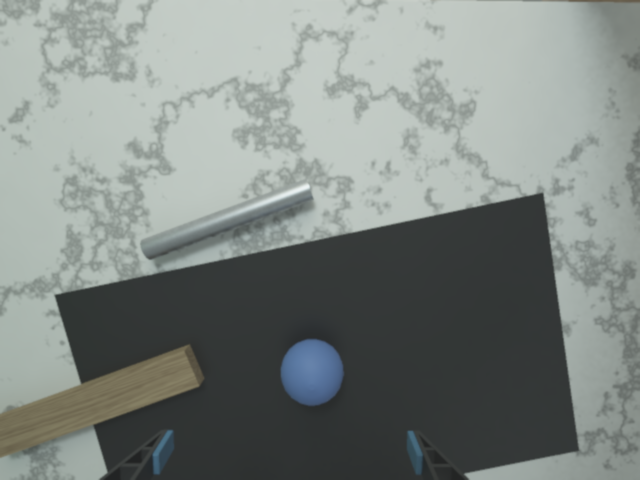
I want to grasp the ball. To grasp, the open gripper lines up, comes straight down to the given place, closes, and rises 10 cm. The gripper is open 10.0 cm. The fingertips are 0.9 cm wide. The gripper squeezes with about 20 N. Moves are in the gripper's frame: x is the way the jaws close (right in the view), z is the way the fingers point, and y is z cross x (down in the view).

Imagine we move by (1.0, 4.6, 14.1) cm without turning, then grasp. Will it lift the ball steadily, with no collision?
Yes

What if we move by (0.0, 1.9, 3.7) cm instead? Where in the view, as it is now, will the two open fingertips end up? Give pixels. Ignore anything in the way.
(201, 427) and (388, 427)

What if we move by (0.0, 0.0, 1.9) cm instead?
(189, 413) and (397, 414)

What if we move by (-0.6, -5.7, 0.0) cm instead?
(154, 309) and (397, 310)

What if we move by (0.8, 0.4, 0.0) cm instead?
(192, 448) and (424, 449)

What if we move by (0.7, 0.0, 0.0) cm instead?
(190, 439) and (422, 439)

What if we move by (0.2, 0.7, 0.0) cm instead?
(178, 453) and (410, 454)
